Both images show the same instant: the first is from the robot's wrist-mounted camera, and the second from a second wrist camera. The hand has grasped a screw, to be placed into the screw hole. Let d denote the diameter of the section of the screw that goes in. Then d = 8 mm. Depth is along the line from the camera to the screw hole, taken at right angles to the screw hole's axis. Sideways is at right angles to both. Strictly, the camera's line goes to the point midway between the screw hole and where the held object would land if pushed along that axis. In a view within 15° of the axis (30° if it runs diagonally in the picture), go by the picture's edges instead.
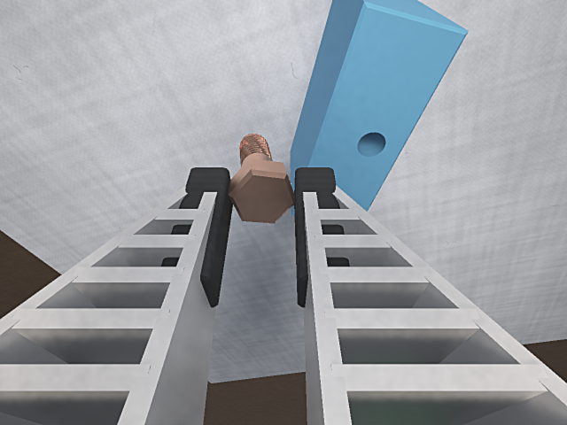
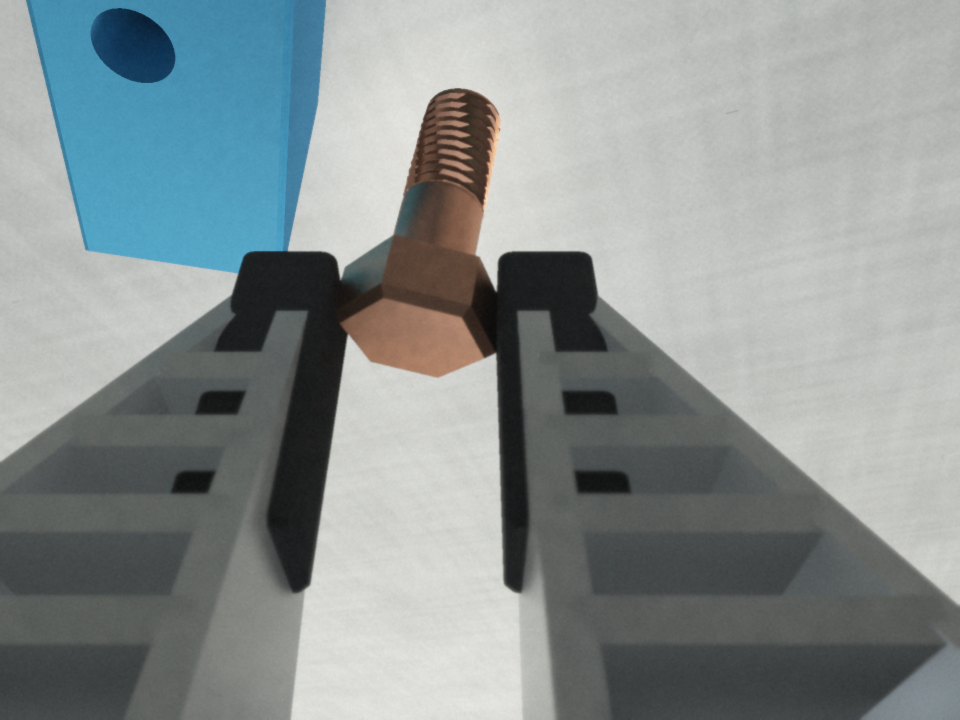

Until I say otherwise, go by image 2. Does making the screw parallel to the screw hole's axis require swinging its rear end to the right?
yes
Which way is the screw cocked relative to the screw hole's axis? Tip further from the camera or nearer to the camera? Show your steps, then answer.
Tip at [463, 117]
20 mm back along its center line: [427, 274]
If it were straight, that would be at [462, 256]
The difference has a component of 30.6 px further from the camera
At about 8.5 px/mm, that's 30.6 / 8.5 = 3.6 mm
Its rear end leans asin(3.6 / 20) = 10° that way, so its tip points nearer to the camera
So: nearer
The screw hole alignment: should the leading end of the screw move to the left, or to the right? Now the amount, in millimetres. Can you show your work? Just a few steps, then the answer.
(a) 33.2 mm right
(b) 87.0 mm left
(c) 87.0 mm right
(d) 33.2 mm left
Tip at [463, 117], screw hole at [133, 47]
Gap along the axis ≈ 7.0 mm
Pushed straight in, it lands at [463, 78]
Its miss has a component of 329.5 px to the right
Scale that way ≈ 9.93 px/mm
Offset = 329.5 / 9.93 = 33.2 mm
So: d
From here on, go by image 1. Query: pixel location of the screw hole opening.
[371, 144]
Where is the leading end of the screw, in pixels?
[253, 146]
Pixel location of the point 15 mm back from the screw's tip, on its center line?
[258, 172]
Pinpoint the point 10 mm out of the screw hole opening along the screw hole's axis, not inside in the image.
[378, 163]
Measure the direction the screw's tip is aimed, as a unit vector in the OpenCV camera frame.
[-0.15, -0.57, 0.81]
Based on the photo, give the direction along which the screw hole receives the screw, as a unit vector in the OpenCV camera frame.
[0.00, -0.68, 0.73]
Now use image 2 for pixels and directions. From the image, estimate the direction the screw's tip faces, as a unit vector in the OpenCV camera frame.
[0.15, -0.86, 0.49]
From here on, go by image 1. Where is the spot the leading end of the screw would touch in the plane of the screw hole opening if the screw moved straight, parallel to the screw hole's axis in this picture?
[255, 133]
